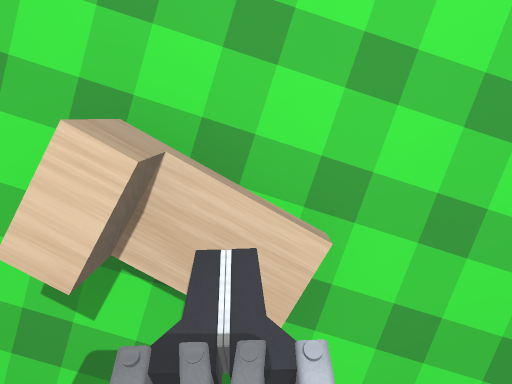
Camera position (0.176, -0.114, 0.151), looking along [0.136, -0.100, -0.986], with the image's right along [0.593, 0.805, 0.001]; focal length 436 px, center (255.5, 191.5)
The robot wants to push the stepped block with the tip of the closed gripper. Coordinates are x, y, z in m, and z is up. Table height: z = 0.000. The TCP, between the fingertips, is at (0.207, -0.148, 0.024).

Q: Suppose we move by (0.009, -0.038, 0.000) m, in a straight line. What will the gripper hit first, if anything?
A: Nothing

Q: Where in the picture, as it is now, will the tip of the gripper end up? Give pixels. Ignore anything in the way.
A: (150, 355)
